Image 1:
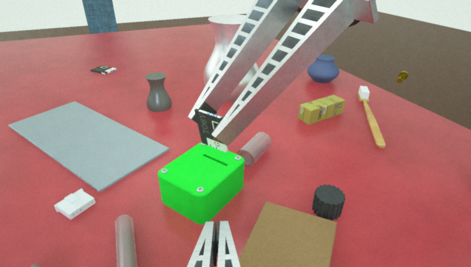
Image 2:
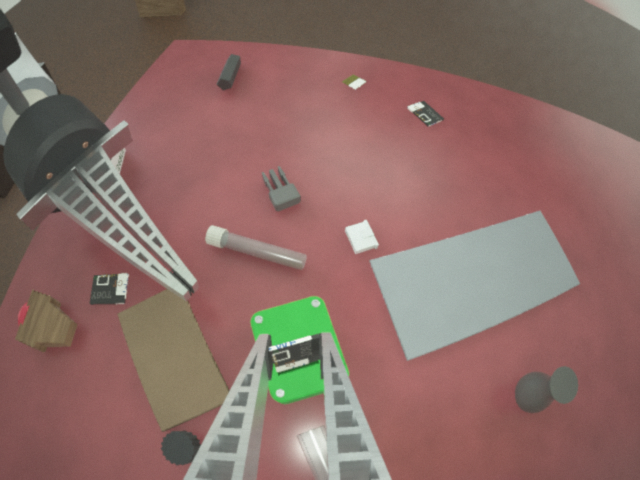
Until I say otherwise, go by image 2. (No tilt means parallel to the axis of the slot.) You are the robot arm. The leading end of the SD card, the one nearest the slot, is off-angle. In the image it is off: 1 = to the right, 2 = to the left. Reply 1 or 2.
1

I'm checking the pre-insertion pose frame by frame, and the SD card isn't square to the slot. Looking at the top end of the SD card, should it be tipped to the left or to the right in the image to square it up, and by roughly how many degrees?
To the right, about 2°

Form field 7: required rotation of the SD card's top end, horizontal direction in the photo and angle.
Right, 2°

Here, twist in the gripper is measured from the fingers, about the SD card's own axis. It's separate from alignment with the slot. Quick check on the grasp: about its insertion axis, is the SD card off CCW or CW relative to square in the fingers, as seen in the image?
CCW

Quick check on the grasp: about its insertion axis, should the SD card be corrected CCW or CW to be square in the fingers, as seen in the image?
CW

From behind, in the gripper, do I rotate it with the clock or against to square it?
with

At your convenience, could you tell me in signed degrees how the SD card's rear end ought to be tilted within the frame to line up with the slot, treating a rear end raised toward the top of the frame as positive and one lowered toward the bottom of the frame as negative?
-10°

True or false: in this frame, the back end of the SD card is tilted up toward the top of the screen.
True

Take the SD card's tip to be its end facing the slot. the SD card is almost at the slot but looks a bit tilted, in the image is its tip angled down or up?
its tip is angled down.
